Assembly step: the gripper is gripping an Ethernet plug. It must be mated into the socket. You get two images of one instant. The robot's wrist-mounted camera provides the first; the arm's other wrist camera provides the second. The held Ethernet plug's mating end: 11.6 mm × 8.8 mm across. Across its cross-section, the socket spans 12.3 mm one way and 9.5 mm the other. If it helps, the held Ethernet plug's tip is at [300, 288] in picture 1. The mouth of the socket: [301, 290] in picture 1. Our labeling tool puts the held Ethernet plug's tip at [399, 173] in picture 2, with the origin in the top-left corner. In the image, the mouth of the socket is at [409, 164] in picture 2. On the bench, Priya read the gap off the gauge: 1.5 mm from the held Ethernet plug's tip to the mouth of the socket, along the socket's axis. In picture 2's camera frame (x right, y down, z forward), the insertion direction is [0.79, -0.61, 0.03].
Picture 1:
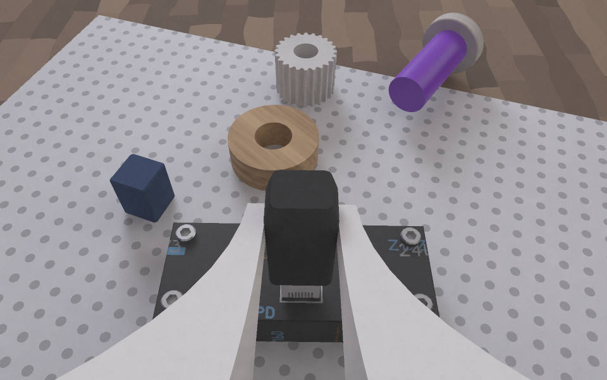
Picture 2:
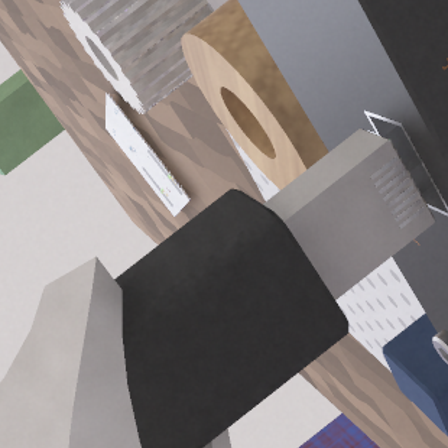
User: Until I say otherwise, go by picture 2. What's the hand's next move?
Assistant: It's lined up and straight, so guide it straight in.
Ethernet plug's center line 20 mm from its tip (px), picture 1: [301, 255]
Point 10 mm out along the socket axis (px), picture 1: [301, 275]
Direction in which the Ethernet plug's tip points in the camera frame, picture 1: [-0.01, 0.62, 0.79]
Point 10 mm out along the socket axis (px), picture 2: [338, 219]
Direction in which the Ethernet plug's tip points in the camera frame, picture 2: [0.79, -0.61, 0.03]
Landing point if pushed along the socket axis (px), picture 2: [409, 165]
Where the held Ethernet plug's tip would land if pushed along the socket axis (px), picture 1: [300, 290]

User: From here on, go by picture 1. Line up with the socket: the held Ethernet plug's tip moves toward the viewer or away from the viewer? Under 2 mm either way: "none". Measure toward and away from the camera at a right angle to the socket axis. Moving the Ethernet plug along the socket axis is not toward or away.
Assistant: none

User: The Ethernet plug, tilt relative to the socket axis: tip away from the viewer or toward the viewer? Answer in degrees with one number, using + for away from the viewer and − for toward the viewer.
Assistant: -0.1
